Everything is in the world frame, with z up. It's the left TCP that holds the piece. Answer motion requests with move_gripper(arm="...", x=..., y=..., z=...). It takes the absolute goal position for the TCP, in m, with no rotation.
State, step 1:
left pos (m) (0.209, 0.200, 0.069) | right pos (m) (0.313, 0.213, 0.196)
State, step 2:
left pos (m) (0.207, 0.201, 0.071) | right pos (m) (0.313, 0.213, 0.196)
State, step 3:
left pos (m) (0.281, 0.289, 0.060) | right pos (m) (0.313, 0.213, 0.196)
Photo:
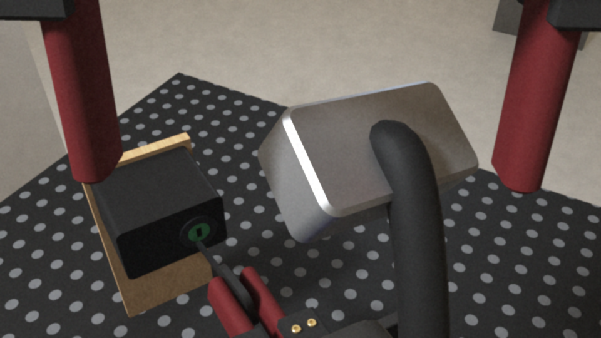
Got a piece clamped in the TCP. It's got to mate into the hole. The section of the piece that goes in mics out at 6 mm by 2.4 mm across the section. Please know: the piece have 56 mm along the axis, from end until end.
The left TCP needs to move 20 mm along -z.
move_gripper(arm="left", x=0.281, y=0.289, z=0.040)
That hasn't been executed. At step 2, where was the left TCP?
(0.207, 0.201, 0.071)
